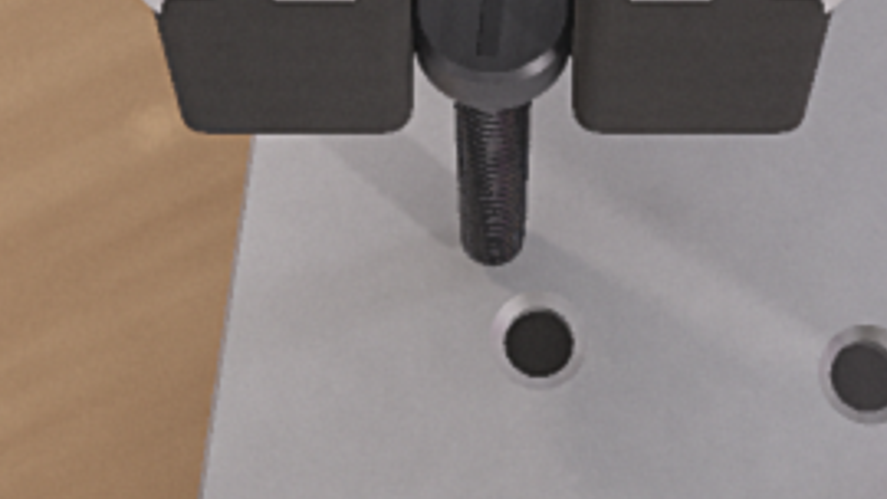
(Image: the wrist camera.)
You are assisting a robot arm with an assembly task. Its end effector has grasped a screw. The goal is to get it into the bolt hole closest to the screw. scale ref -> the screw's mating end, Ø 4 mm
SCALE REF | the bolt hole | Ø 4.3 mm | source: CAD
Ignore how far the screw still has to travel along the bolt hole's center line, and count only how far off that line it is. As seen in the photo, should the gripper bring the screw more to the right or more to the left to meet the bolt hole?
It should bring it more to the right.

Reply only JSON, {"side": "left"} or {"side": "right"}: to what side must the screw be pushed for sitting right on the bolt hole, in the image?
{"side": "right"}

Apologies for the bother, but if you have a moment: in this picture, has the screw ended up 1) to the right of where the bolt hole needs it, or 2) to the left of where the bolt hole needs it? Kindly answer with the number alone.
2

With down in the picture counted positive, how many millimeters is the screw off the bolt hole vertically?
-5.9 mm

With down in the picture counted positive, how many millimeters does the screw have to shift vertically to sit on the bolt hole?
5.9 mm

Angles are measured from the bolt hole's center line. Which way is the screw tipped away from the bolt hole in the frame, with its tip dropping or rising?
dropping

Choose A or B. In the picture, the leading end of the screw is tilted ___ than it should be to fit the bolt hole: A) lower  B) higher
A

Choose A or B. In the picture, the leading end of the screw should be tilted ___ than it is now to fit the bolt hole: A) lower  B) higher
B
